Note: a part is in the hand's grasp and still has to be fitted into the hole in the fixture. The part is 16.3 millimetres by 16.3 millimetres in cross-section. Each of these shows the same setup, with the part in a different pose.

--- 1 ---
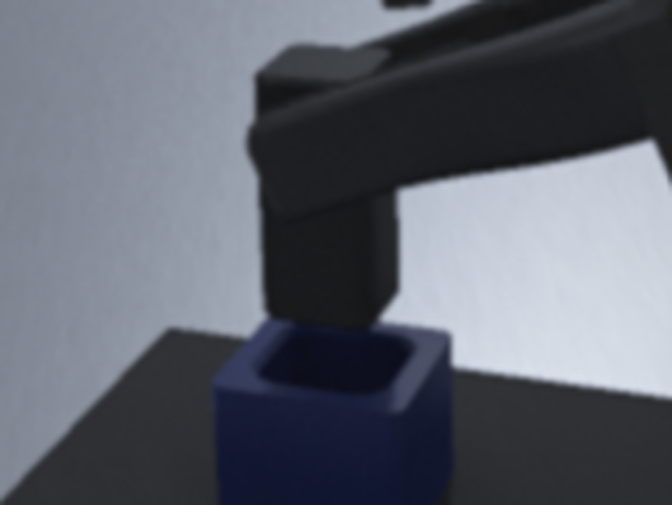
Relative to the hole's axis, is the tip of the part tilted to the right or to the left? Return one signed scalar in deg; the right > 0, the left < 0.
0

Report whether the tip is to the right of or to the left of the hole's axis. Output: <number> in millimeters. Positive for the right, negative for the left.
0

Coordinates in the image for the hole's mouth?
[333, 357]

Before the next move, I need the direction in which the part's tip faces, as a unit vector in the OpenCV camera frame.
[0.07, 0.96, 0.27]

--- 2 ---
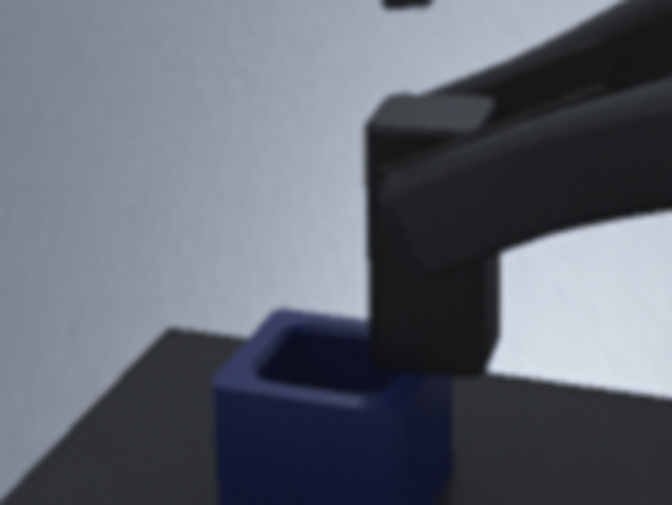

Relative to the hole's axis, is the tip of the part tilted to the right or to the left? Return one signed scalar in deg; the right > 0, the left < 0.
0

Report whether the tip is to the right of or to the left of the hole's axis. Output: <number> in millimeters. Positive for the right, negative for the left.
14

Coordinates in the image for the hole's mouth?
[333, 357]

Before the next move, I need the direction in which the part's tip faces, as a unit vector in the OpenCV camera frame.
[0.06, 0.96, 0.26]

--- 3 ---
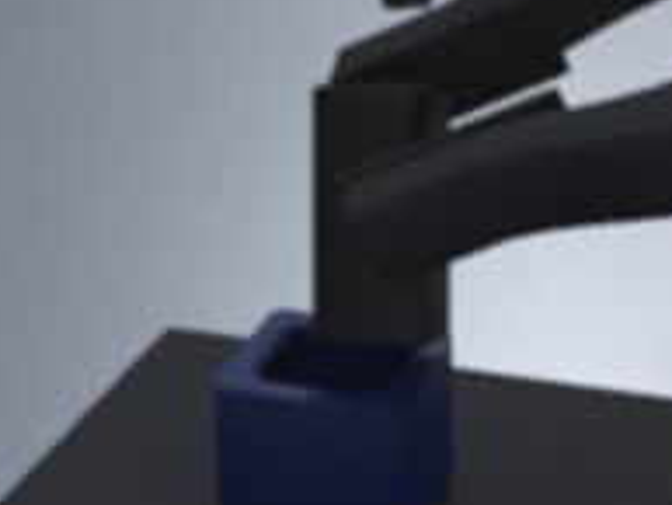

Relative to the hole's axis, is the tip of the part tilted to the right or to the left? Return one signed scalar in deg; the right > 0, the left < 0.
-2

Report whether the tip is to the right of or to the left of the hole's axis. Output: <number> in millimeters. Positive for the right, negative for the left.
7

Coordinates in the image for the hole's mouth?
[333, 357]

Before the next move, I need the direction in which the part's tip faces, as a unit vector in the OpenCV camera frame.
[0.00, 1.00, -0.02]

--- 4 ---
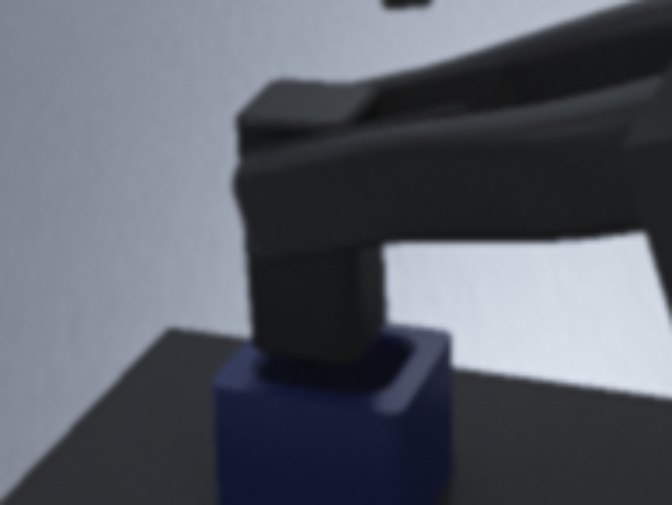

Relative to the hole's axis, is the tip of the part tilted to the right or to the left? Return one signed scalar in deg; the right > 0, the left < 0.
1

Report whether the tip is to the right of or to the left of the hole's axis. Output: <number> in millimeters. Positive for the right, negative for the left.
-2

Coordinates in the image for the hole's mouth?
[333, 357]

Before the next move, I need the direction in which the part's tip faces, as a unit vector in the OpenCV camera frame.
[0.10, 0.95, 0.31]

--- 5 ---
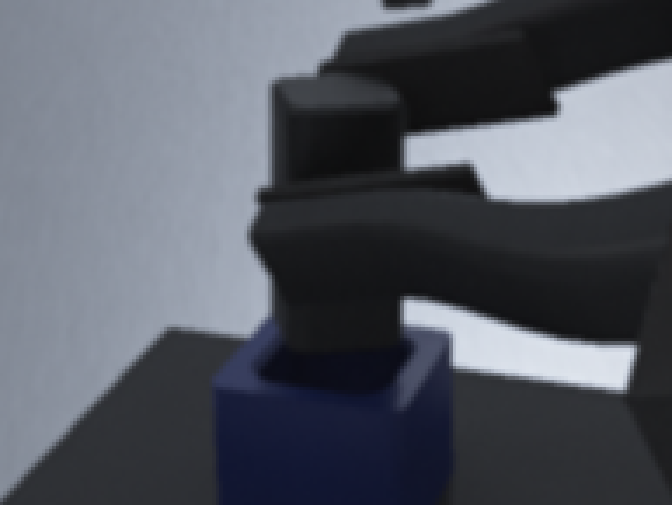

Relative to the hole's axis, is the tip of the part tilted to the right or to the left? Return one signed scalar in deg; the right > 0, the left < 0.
-2

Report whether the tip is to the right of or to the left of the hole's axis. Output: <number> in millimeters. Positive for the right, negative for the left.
0

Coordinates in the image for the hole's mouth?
[333, 357]

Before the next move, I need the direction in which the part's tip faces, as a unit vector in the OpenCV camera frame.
[0.03, 0.96, 0.26]

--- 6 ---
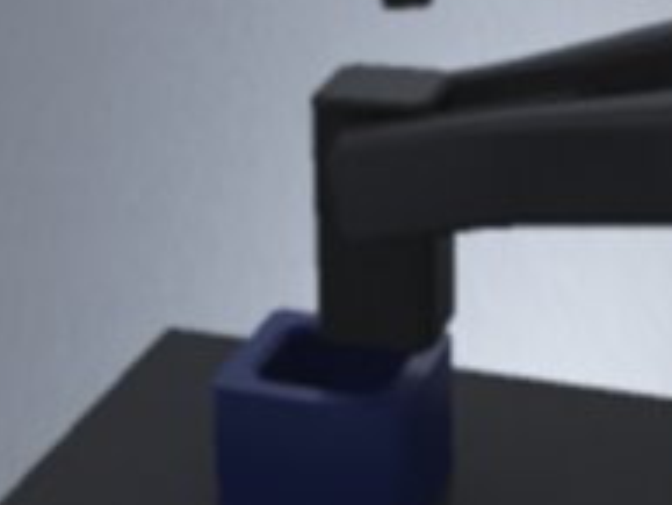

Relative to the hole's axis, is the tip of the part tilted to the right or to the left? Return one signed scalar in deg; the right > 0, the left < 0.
0

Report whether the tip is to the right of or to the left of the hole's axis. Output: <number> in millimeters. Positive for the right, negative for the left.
7

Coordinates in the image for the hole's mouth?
[333, 357]

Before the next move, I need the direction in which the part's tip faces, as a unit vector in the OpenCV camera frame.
[0.07, 0.96, 0.27]

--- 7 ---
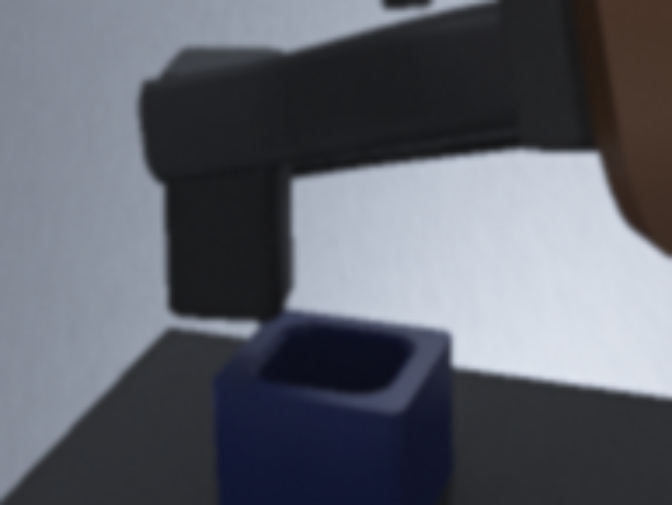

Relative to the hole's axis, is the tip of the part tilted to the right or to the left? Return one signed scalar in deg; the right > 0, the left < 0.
-1

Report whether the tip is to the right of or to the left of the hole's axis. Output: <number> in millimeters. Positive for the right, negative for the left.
-14

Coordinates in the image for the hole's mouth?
[333, 357]

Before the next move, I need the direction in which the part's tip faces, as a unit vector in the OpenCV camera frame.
[0.05, 0.97, 0.24]

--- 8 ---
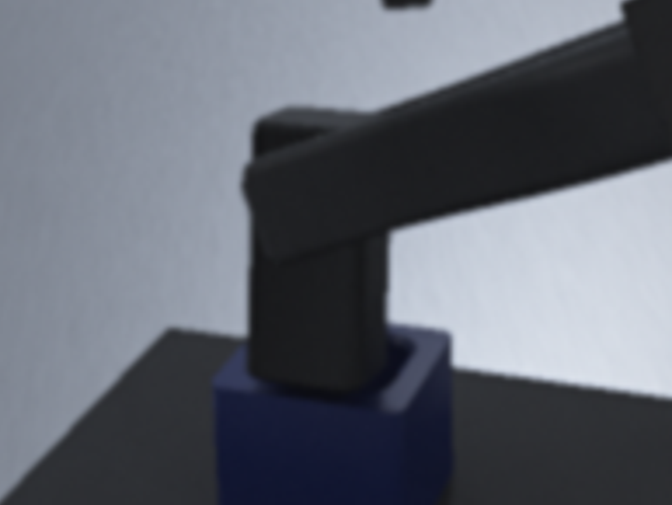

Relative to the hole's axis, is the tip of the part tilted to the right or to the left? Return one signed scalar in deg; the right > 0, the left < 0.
-3

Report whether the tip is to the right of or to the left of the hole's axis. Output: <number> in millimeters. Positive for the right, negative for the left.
-2

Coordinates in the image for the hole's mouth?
[333, 357]

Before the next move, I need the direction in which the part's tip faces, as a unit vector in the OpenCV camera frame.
[-0.01, 0.99, 0.12]
